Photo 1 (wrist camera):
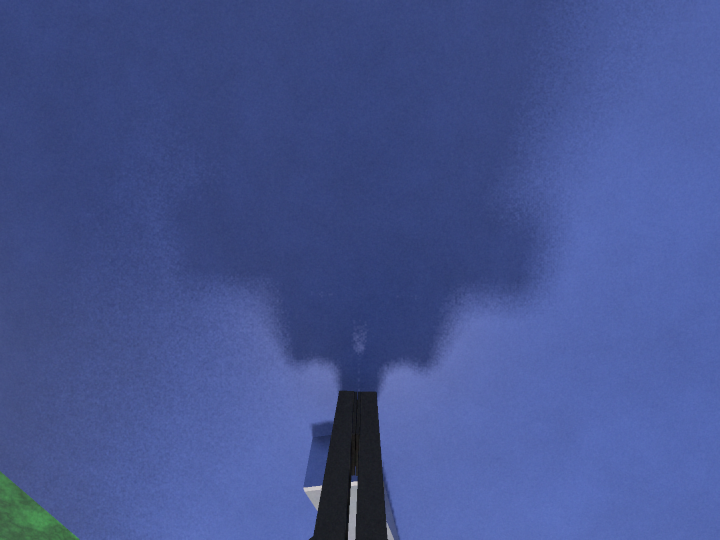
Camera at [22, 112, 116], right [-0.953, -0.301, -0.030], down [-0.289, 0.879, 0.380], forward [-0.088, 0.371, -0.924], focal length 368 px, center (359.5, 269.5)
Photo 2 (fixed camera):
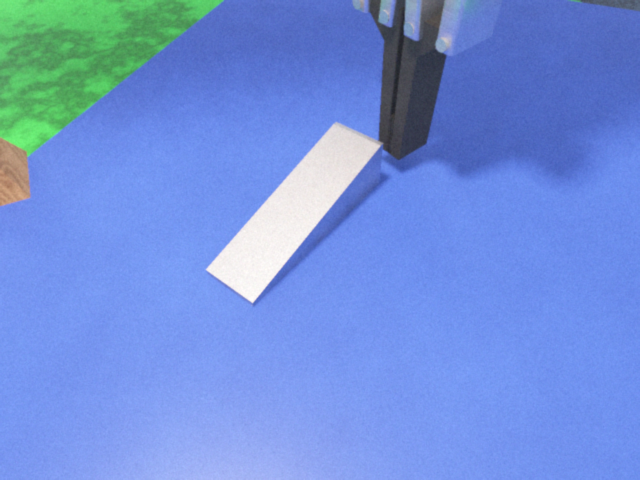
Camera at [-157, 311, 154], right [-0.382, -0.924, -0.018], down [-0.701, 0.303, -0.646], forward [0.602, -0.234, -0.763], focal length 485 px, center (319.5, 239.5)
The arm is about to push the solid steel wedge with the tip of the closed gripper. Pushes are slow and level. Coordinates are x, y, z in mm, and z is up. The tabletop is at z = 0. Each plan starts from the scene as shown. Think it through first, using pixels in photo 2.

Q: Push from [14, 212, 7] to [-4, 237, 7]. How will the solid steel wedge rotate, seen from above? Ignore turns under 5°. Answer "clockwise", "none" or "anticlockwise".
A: Center of mass: [315, 197]
Path: [379, 128] to [347, 164]
The line of the push goes through the center of mass.
That leaves almost no lever to turn it.
Answer: none

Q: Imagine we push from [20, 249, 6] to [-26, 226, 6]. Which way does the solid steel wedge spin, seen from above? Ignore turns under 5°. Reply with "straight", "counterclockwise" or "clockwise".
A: Center of mass: [315, 197]
Path: [305, 141] to [392, 189]
Looking along the push, its line passes 27 mm left of the center of mass.
Pushing on the left turns it clockwise.
Answer: clockwise

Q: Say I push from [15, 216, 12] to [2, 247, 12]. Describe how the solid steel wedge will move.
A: Center of mass: [315, 197]
Path: [370, 119] to [321, 152]
Looking along the push, its line passes 16 mm right of the center of mass.
Pushing on the right turns it counterclockwise.
Answer: It slides, and turns counterclockwise by about 10° (seen from above).
